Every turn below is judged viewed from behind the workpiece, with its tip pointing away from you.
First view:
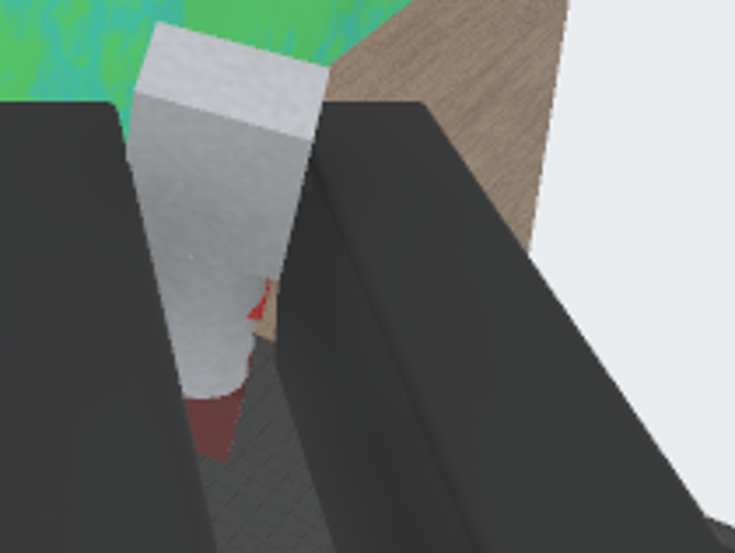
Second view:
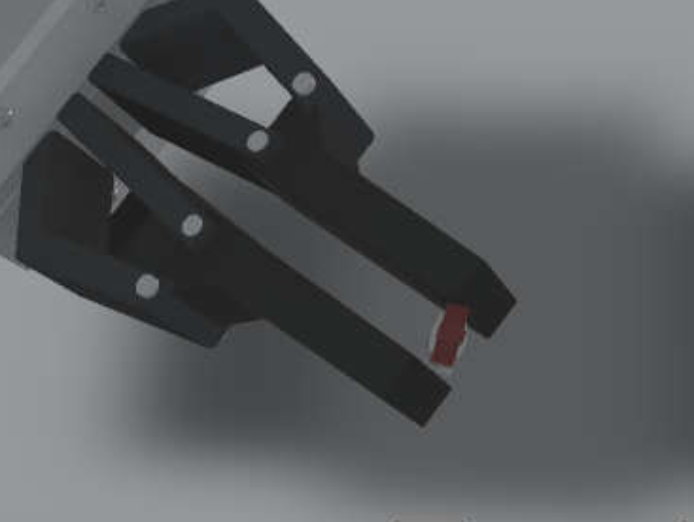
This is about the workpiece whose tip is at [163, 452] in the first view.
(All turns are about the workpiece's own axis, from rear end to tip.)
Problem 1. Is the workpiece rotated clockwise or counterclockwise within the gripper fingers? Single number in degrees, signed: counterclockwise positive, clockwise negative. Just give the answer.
-19
